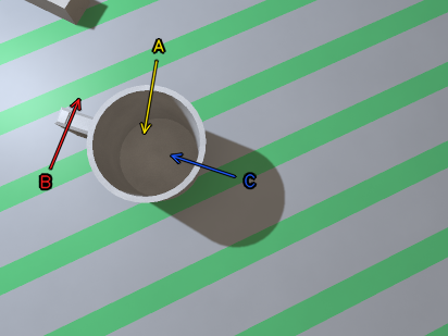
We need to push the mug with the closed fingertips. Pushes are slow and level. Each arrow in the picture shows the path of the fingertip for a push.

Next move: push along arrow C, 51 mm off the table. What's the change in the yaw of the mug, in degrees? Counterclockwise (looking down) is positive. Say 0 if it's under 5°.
0
